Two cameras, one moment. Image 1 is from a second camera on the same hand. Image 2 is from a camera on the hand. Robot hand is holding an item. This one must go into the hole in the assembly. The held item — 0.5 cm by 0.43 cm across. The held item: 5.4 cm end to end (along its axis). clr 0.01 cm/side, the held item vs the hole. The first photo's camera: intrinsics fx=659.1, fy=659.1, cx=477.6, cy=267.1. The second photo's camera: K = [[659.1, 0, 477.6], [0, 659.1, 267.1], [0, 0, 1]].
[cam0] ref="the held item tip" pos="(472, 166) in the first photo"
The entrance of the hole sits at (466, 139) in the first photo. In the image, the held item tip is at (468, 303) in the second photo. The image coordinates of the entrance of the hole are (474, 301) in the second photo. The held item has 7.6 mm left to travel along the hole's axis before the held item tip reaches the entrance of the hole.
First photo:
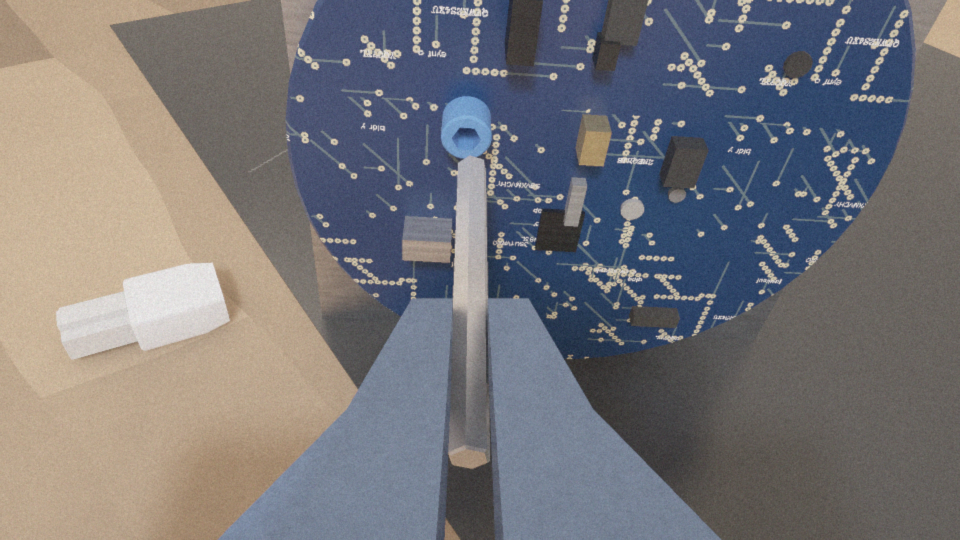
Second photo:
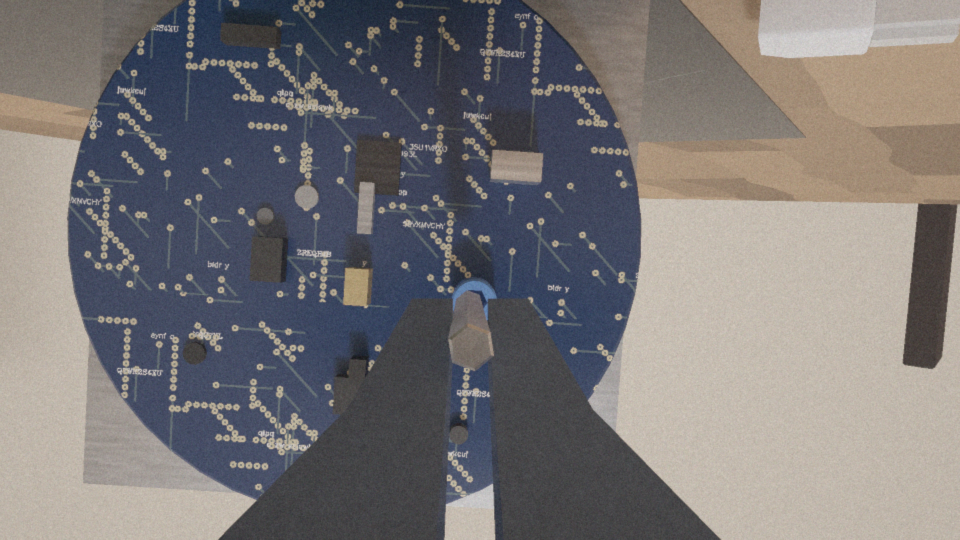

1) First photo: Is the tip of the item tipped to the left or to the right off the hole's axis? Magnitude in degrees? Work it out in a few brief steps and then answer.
Tip at (472, 166)
50 mm back along its center line: (469, 426)
If it were straight, that would be at (470, 422)
The difference has a component of 1.0 px to the left
At about 8.78 px/mm, that's 1.0 / 8.78 = 0.1 mm
Its back end leans asin(0.1 / 50) = 0° that way
=> 0°
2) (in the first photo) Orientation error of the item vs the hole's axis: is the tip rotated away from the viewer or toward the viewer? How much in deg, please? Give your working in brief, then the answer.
If it were straight, the item would be seen about 35° from end-on
It's seen about 36° from end-on
Its back end leans 36 - 35 = 1° away from the viewer, so its tip points toward the viewer
=> 1° toward
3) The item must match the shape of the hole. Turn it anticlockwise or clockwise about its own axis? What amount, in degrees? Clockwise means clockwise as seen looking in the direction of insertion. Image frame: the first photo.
17° anticlockwise
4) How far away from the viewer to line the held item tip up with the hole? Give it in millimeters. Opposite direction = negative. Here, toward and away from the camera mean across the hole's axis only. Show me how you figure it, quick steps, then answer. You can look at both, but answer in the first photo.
Tip at (472, 166), hole at (466, 139)
Gap along the axis ≈ 7.6 mm
Pushed straight in, it lands at (472, 141)
Its miss has a component of 2.1 px away from the viewer
Scale that way ≈ 4.85 px/mm
Offset = 2.1 / 4.85 = 0.4 mm
=> -0.4
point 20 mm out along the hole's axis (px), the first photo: (465, 210)
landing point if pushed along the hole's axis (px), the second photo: (468, 299)
